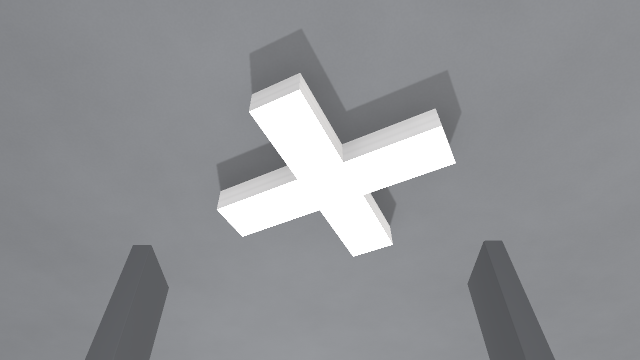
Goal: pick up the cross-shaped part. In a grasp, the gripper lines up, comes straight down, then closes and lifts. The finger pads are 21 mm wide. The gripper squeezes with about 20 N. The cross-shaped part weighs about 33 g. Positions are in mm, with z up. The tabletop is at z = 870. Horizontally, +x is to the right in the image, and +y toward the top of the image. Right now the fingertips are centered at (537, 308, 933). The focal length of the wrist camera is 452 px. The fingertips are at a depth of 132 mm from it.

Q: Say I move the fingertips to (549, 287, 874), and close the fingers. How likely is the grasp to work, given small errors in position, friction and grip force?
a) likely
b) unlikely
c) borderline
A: b

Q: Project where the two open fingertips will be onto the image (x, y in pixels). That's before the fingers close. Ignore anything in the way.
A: (235, 180) and (454, 178)

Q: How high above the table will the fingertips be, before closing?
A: 4 mm
